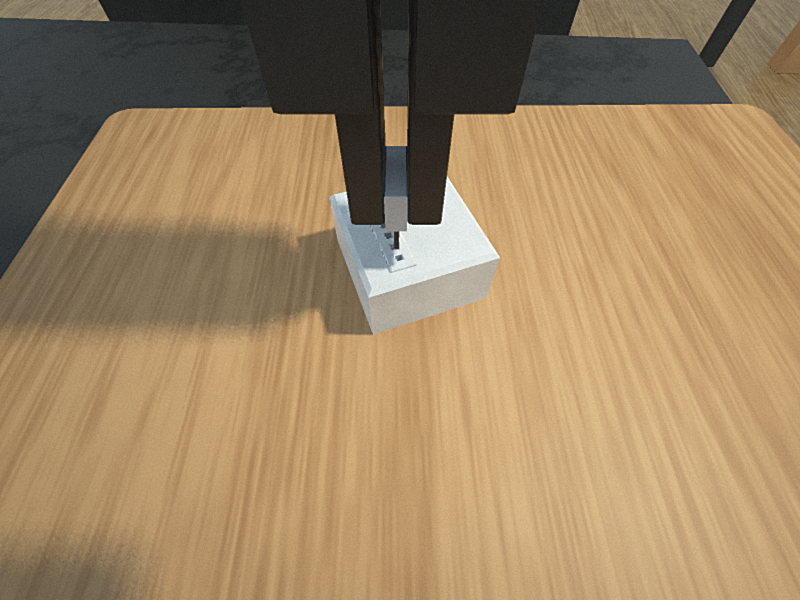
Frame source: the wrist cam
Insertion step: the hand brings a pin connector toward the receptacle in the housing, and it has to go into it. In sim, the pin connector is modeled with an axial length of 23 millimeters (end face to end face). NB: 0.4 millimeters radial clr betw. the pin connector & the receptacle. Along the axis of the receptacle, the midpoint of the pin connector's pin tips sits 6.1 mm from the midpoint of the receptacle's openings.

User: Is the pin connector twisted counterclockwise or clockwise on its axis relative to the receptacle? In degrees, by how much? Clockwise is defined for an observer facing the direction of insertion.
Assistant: clockwise, 20 degrees
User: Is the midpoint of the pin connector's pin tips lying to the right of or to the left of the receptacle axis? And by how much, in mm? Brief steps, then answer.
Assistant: Leading end at (396, 229), receptacle at (391, 240)
Gap along the axis ≈ 6.1 mm
Pushed straight in, it lands at (397, 242)
Its miss has a component of 5.7 px right
Scale that way ≈ 2.99 px/mm
Offset = 5.7 / 2.99 = 1.9 mm
Answer: right, 1.9 mm
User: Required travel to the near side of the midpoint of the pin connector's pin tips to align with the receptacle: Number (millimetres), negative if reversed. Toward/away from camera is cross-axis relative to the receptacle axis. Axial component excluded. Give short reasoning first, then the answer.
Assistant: Leading end at (396, 229), receptacle at (391, 240)
Gap along the axis ≈ 6.1 mm
Pushed straight in, it lands at (397, 242)
Its miss has a component of 1.9 px to the near side
Scale that way ≈ 2.26 px/mm
Offset = 1.9 / 2.26 = 0.8 mm
Answer: -0.8
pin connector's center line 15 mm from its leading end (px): (396, 193)
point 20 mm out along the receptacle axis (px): (390, 194)
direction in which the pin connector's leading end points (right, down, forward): [0.00, 0.54, 0.84]
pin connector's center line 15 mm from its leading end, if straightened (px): (396, 193)
